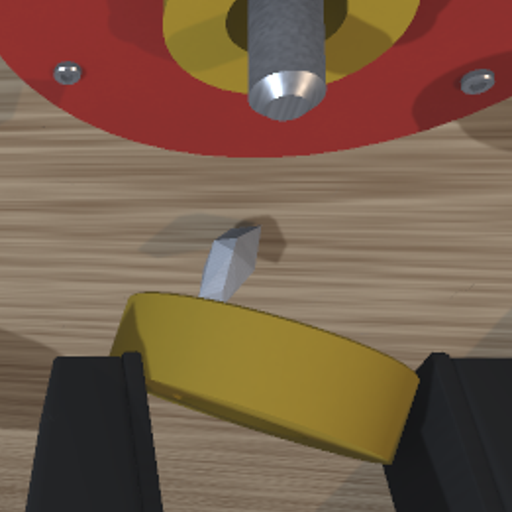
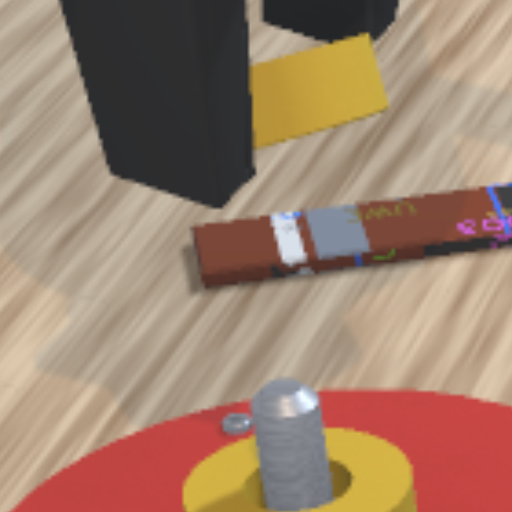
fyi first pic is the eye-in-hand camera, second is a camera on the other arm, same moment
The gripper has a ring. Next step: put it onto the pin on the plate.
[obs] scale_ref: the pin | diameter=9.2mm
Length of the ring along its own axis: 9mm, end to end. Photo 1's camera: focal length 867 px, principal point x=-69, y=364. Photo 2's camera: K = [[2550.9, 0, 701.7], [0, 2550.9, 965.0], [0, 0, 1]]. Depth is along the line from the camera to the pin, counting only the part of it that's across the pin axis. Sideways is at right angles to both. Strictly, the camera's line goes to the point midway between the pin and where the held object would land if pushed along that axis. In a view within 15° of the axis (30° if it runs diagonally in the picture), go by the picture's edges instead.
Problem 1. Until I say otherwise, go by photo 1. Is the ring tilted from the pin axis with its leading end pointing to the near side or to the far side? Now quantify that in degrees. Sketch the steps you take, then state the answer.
If it were straight, the ring would be seen about 67° from end-on
It's seen about 81° from end-on
Its tail end leans 81 - 67 = 14° to the far side, so its leading end points to the near side
Answer: 14° to the near side
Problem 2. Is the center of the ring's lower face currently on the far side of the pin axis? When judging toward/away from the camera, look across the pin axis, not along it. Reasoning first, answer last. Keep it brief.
Photo 1: leading end at x=265, y=338, pin at x=286, y=108
Photo 2: leading end at x=269, y=141, pin at x=282, y=387
Let g be the gap along the axis, d the offset away from photo 1's camera, and s the offset to the right in photo 1
s ≈ -2.5 mm
In photo 1 it looks 24.3 mm out along the axis: 0.8 g + 0.6 d + 0.01 s = 24.3
In photo 2 it looks 3.1 mm across the axis (right is positive): -0.97 d - 0.23 s = 3.1
Solving: g = 32.4 mm, d = -2.6 mm
Answer: no
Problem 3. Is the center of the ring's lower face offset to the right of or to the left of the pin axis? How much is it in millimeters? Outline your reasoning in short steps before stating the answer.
Leading end at x=265, y=338, pin at x=286, y=108
Gap along the axis ≈ 32.4 mm
Pushed straight on, it lands at x=264, y=97
Its miss has a component of 21.7 px left
Scale that way ≈ 8.69 px/mm
Offset = 21.7 / 8.69 = 2.5 mm
Answer: 2.5 mm left
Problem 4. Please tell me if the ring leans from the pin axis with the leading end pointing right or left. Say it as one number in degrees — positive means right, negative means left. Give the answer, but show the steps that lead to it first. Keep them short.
Leading end at x=265, y=338
10 mm back along its center line: x=236, y=424
If it were straight, that would be at x=265, y=424
The difference has a component of 29.7 px left
At about 9.79 px/mm, that's 29.7 / 9.79 = 3.0 mm
Its tail end leans asin(3.0 / 10) = 17° that way, so its leading end points right
Answer: +17
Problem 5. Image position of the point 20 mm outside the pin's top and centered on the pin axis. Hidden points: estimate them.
x=288, y=249
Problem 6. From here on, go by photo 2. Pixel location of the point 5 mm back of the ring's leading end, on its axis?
x=257, y=100
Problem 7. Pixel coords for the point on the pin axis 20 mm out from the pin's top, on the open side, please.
x=260, y=244
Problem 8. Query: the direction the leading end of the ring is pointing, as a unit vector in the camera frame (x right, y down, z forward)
[0.25, 0.90, 0.36]
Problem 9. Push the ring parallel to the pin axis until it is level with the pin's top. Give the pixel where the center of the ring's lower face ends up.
x=305, y=378
